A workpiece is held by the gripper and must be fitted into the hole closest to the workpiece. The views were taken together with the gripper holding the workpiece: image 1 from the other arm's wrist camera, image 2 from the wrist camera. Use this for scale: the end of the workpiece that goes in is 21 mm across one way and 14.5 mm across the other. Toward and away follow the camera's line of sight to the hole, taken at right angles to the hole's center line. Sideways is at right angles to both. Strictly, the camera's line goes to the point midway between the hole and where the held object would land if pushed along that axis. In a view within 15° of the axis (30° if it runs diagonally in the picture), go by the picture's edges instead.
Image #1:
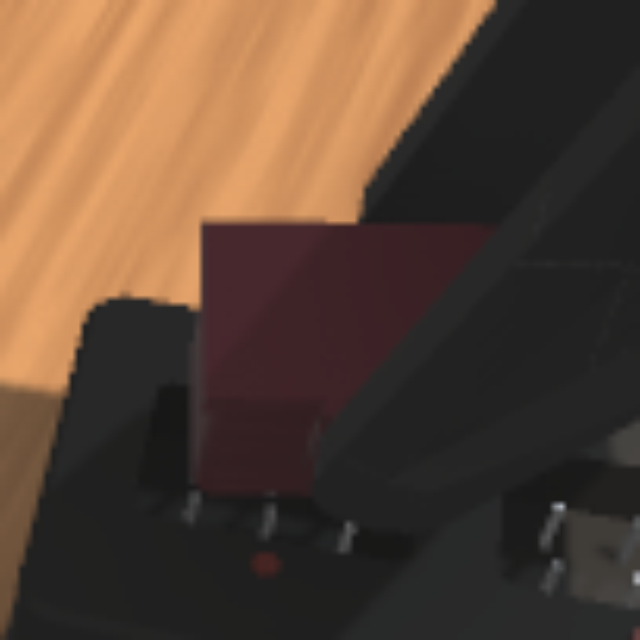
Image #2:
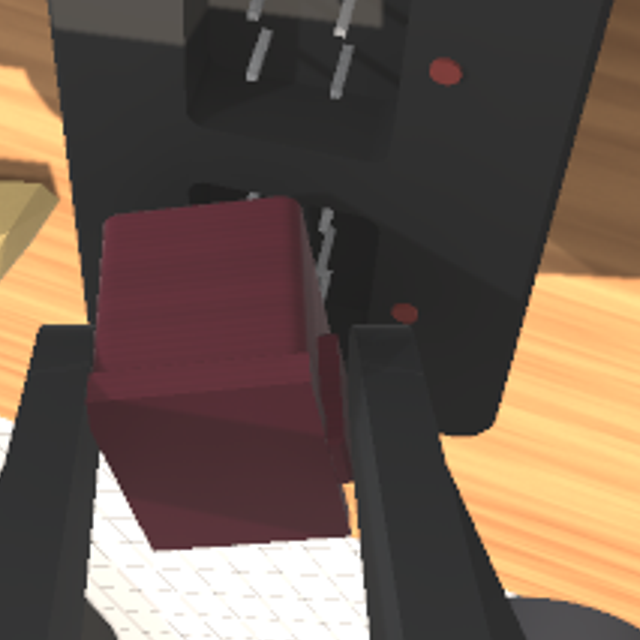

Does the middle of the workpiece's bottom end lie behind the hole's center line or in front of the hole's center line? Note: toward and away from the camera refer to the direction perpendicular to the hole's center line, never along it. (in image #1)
behind
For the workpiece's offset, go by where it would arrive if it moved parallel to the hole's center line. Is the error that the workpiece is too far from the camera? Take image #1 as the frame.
Yes
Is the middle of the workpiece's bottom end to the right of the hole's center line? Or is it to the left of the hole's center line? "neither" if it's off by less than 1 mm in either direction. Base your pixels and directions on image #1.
right
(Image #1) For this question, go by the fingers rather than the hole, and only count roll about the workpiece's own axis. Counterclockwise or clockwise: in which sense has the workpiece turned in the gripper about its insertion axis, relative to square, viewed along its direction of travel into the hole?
Counterclockwise
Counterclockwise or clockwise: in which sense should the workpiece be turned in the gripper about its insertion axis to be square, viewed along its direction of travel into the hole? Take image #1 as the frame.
Clockwise
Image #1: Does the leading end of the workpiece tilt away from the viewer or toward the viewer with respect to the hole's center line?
away
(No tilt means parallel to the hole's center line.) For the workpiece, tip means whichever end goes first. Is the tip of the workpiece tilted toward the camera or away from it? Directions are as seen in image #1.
away
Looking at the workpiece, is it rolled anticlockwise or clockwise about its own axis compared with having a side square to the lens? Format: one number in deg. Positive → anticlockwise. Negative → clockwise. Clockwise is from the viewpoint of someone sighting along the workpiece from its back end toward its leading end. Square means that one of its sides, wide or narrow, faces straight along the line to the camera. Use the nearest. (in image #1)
18
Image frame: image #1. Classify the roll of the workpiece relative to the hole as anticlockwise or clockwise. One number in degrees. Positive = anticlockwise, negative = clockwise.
10
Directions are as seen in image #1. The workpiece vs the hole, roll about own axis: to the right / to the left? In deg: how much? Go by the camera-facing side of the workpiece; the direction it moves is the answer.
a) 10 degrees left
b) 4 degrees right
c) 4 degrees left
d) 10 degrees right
d
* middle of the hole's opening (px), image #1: [280, 469]
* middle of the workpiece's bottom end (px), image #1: [329, 415]
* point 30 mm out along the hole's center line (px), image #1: [367, 166]
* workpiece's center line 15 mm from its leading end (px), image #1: [364, 312]
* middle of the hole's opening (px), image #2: [279, 282]
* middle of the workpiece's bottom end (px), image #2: [224, 284]
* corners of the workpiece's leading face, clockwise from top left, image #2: [100, 213], [298, 191], [334, 346], [161, 363]
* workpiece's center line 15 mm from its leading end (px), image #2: [224, 471]
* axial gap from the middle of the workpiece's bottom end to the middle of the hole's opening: 3.1 mm
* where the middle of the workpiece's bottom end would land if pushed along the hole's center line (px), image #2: [234, 251]
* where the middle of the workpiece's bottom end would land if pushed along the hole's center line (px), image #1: [320, 443]
